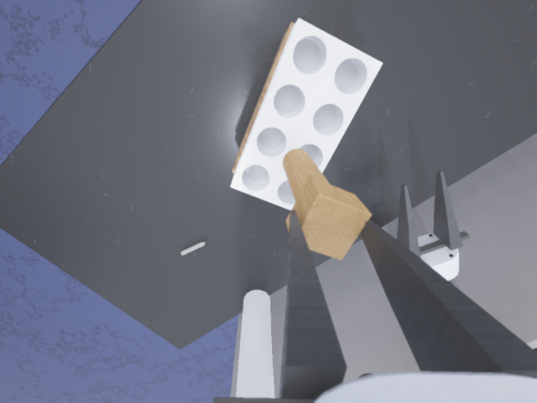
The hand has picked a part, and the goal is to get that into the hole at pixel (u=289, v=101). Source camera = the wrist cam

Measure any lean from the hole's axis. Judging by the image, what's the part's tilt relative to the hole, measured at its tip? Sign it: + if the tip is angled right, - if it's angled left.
-3°

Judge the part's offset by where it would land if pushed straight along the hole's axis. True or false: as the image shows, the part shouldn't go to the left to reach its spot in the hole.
False

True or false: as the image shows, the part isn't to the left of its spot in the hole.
True

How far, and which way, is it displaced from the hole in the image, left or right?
8 mm right

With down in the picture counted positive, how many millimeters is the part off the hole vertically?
57 mm

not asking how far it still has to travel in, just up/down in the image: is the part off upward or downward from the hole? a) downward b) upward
a
